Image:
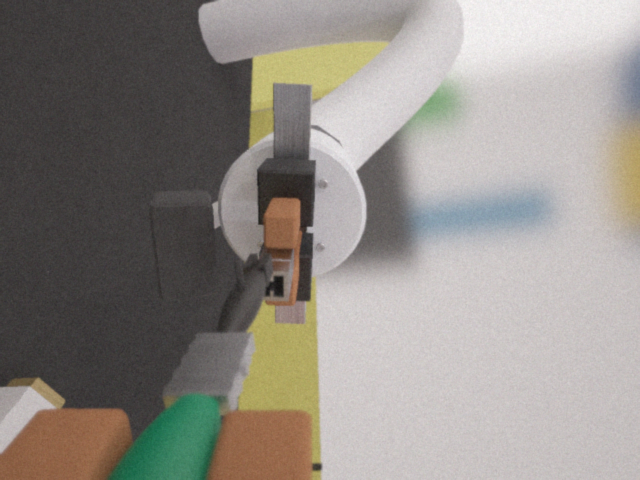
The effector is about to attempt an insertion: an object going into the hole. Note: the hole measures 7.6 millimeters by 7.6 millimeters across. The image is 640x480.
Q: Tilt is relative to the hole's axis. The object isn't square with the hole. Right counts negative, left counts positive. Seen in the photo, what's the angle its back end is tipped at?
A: 2°
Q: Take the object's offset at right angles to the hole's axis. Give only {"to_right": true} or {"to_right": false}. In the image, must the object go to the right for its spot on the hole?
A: {"to_right": true}
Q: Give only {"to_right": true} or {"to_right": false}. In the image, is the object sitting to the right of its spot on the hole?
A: {"to_right": false}
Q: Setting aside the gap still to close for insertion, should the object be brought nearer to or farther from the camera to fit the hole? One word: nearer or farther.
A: farther
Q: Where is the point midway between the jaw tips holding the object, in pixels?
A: (181, 432)
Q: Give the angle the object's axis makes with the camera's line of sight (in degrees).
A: 28
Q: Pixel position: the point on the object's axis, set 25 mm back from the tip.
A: (242, 305)
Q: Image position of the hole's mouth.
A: (271, 286)
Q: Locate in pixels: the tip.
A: (262, 262)
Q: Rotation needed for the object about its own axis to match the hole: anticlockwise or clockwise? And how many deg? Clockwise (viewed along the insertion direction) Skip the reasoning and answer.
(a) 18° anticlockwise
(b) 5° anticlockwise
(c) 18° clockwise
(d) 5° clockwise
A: d
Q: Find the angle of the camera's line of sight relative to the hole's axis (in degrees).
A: 31
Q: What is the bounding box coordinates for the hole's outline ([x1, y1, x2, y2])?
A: [259, 275, 283, 296]
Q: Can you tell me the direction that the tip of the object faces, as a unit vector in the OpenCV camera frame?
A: [0.03, -0.36, 0.93]
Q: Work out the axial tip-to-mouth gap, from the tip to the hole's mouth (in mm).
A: 0.3
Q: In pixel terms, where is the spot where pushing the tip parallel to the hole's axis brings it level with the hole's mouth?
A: (262, 261)
